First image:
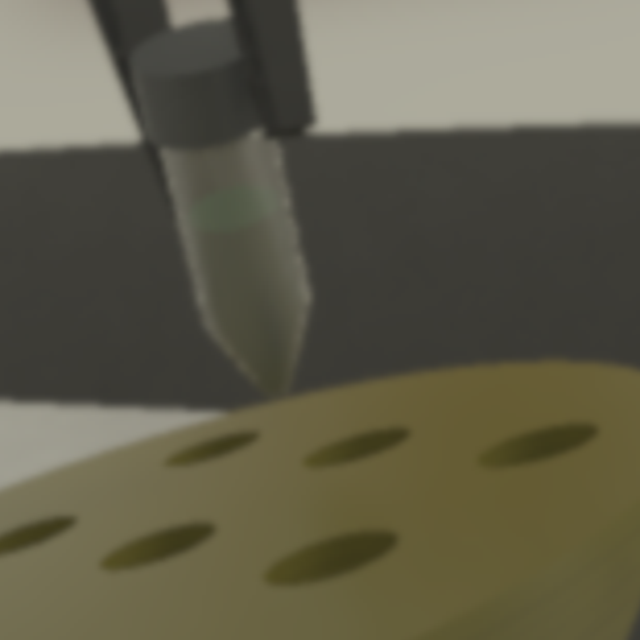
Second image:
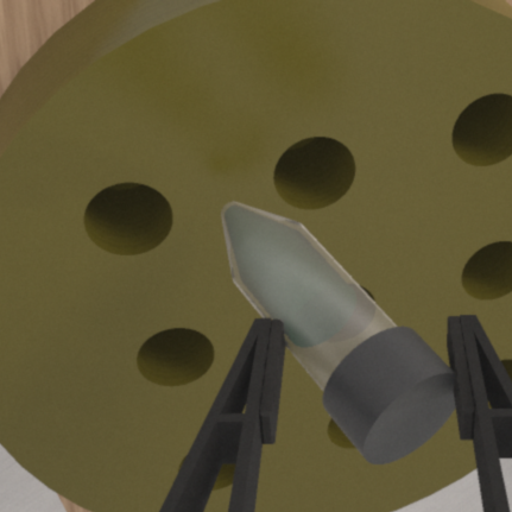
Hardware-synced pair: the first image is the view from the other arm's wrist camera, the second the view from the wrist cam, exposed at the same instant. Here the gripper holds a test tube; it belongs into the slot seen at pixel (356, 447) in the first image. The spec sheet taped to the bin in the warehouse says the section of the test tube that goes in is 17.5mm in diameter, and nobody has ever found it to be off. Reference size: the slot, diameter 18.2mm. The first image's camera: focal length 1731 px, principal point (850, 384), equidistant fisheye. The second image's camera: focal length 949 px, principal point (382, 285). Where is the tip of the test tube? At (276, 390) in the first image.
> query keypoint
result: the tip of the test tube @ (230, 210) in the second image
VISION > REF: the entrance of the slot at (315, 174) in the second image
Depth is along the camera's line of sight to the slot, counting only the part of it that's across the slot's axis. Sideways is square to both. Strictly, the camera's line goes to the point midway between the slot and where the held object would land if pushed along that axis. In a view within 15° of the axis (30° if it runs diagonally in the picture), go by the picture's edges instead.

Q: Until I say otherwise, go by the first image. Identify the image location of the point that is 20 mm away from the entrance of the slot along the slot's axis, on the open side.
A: (322, 326)

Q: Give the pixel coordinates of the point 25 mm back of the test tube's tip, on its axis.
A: (245, 259)

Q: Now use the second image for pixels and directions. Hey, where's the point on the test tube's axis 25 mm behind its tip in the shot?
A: (296, 285)

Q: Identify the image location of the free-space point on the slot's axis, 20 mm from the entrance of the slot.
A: (337, 224)

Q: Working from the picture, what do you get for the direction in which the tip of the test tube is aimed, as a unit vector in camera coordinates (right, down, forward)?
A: [-0.59, -0.61, 0.53]

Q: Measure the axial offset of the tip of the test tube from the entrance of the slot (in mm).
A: 9.4

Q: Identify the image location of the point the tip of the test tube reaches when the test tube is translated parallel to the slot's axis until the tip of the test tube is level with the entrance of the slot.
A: (223, 186)

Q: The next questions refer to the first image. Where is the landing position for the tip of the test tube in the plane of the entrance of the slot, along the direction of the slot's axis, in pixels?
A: (292, 443)

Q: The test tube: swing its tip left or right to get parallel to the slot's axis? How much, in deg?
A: 2.1° right

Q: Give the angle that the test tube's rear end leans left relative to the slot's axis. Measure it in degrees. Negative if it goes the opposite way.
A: -2.1

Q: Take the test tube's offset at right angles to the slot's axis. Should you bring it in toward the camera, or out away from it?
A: In toward the camera

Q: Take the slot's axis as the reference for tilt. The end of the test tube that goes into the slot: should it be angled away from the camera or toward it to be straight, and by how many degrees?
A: Toward the camera, 22.2°

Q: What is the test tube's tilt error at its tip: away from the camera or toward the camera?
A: The tip is off by 22.2° away from the camera.

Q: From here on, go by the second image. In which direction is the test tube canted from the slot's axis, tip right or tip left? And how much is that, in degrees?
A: 17.4° left
